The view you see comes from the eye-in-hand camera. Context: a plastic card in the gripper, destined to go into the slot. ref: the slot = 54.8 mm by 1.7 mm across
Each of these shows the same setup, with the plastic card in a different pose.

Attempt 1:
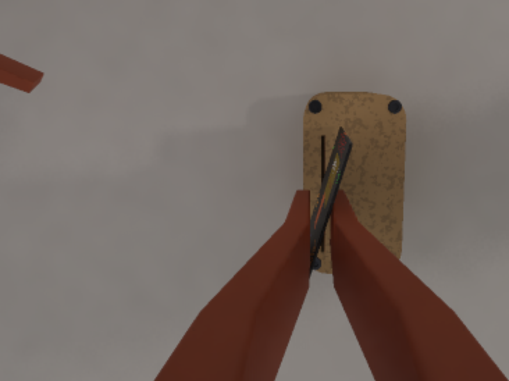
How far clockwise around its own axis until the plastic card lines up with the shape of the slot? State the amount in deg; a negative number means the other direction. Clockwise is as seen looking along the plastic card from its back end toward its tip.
-17
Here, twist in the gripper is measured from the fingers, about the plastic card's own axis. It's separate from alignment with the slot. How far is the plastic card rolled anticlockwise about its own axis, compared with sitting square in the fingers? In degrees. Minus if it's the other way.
-17
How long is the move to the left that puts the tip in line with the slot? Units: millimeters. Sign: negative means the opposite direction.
0
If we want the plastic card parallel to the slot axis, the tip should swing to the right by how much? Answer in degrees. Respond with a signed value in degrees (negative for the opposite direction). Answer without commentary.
-2
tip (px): (322, 184)
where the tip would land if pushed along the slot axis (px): (322, 182)

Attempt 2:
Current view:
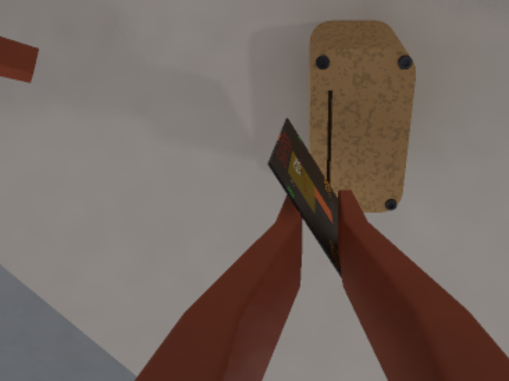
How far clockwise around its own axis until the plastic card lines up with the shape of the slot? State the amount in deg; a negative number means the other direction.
31
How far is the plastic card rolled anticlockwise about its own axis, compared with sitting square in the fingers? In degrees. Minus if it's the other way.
31
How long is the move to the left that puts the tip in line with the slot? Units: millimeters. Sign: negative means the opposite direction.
-5
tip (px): (319, 170)
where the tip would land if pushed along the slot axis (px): (318, 152)

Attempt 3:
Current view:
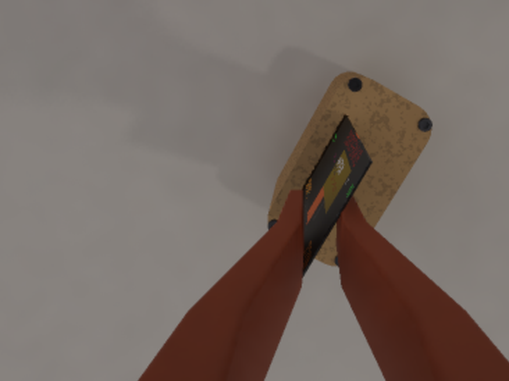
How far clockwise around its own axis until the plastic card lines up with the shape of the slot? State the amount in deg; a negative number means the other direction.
0
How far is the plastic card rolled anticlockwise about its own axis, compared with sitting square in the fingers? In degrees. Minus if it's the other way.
-29
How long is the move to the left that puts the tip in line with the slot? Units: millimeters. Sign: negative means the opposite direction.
0
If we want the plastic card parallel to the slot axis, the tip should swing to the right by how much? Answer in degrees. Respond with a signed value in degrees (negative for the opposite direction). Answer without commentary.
0
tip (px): (316, 170)
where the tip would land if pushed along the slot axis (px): (316, 169)

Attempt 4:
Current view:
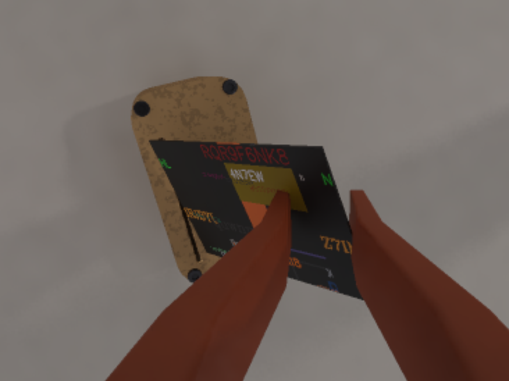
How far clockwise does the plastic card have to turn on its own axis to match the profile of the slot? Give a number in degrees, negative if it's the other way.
11
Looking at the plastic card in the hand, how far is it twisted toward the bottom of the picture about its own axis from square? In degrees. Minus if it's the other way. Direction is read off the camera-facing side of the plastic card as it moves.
27
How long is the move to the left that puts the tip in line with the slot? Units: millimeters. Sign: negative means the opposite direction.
-1
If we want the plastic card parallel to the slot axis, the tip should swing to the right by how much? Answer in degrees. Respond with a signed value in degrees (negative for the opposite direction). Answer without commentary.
28
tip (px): (180, 199)
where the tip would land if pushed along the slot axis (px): (179, 196)

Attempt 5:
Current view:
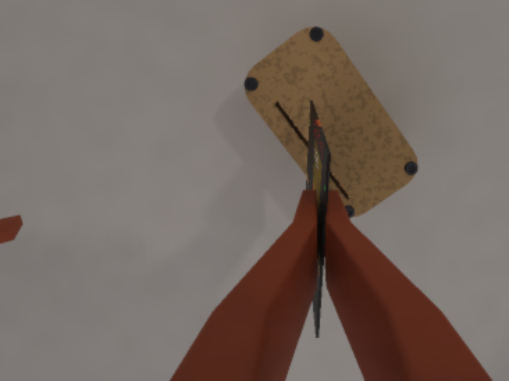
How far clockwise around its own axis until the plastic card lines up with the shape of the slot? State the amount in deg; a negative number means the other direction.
-39
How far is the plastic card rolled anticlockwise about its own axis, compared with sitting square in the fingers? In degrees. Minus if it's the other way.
-3
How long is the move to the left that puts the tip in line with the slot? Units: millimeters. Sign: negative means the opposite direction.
-2
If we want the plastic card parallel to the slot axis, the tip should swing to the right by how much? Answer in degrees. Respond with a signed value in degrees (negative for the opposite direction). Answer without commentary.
3
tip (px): (308, 161)
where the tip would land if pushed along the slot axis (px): (308, 158)
